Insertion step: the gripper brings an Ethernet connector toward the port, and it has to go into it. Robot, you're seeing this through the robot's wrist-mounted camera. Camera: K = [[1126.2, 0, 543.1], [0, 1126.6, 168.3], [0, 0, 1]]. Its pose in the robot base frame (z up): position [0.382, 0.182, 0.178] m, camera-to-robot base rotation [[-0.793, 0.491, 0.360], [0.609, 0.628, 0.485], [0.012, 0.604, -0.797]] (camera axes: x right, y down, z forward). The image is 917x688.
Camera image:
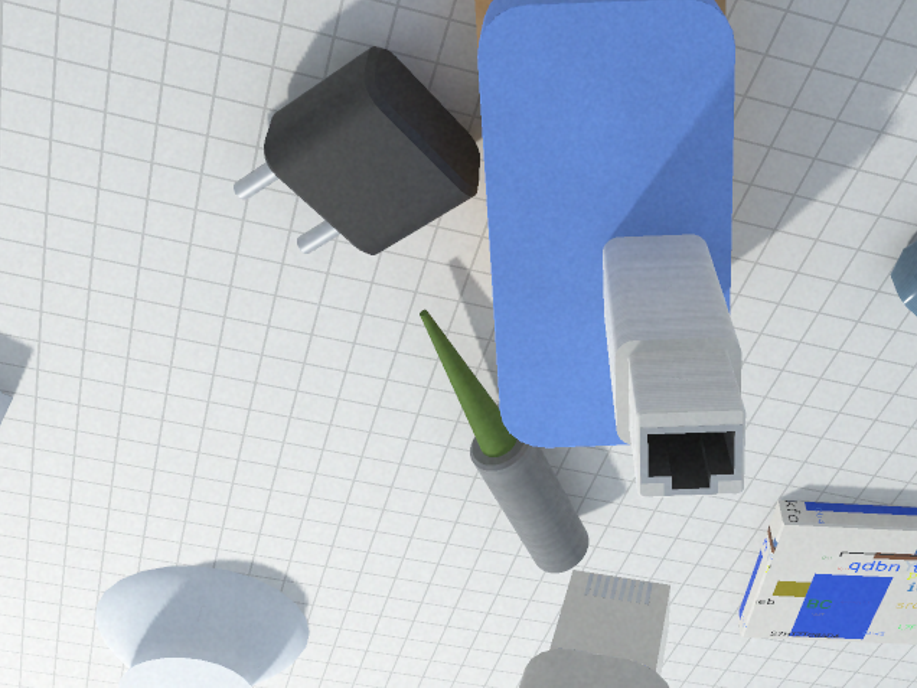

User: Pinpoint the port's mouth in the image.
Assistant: (691, 454)
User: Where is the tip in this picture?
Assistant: (621, 598)
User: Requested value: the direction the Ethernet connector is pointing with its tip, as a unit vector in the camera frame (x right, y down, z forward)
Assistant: [0.22, -0.35, 0.91]
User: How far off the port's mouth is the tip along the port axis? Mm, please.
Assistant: 25.6 mm
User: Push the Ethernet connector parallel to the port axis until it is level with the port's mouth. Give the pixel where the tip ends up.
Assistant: (609, 468)
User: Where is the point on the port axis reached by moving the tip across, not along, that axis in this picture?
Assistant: (717, 582)
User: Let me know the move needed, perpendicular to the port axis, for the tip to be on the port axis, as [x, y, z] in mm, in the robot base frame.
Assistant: [-10.4, 5.1, -0.5]
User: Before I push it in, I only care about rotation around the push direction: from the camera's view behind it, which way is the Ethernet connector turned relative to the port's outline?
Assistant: Clockwise
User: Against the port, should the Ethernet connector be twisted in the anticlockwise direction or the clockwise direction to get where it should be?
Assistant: anticlockwise
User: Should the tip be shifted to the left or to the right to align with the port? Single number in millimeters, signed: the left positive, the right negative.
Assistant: -11.6
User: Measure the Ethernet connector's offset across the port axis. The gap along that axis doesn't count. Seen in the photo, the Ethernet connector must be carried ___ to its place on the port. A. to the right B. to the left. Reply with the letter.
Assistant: A
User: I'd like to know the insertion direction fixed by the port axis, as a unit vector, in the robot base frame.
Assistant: [0.16, 0.23, -0.96]
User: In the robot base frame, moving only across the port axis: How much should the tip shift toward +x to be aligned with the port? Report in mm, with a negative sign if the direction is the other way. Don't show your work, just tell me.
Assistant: -10.4
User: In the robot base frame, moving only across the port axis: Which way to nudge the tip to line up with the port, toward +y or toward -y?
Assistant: +y
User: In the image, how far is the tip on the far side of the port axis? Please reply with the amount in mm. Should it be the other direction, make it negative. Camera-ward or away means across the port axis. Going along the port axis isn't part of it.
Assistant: +0.6
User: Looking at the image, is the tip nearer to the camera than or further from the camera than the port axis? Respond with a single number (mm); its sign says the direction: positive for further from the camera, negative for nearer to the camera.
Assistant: +0.6
